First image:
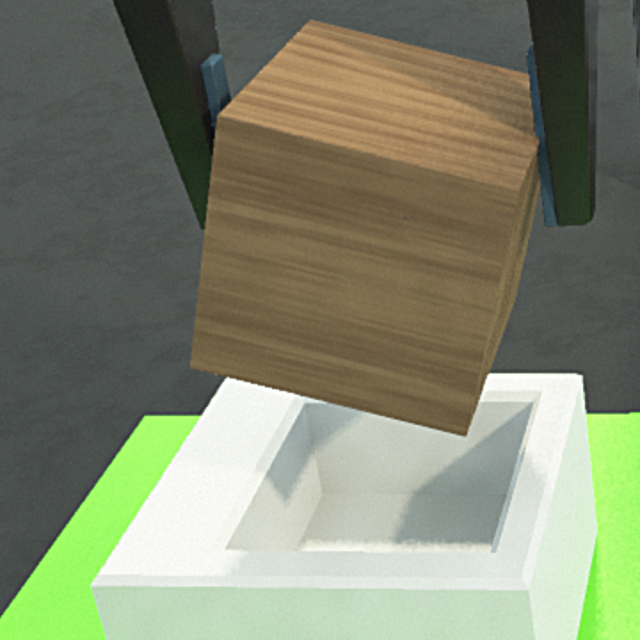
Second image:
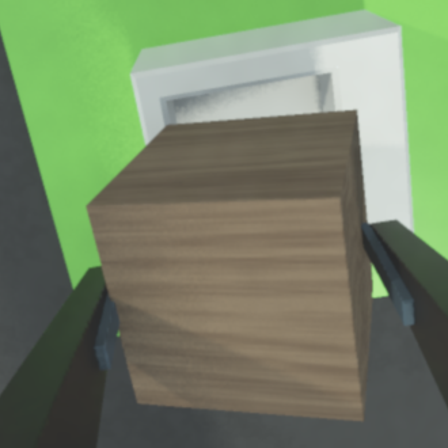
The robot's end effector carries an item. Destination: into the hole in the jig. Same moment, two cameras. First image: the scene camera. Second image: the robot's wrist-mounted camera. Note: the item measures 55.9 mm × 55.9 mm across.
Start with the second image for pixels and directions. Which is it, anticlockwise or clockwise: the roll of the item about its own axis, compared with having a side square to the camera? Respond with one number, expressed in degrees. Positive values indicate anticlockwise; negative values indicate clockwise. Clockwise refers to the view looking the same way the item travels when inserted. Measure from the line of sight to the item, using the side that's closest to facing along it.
28
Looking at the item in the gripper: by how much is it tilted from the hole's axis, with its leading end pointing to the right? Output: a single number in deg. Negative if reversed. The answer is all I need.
17
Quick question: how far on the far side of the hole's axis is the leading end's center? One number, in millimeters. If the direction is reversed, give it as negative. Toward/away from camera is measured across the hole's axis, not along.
-0.2
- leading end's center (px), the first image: [365, 332]
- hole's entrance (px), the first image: [387, 464]
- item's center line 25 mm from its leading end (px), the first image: [382, 231]
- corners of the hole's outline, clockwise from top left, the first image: [303, 396], [533, 394], [488, 546], [220, 544]
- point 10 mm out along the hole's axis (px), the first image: [381, 426]
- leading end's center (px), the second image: [270, 204]
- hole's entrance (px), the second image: [260, 165]
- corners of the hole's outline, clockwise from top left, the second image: [165, 102], [332, 73], [348, 224], [195, 249]
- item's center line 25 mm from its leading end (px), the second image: [253, 246]
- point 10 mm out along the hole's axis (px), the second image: [263, 176]
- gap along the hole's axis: 34.1 mm
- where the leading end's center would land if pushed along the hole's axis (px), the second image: [259, 165]
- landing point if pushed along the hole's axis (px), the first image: [388, 464]
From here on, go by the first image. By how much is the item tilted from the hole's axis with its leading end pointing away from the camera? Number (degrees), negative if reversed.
6
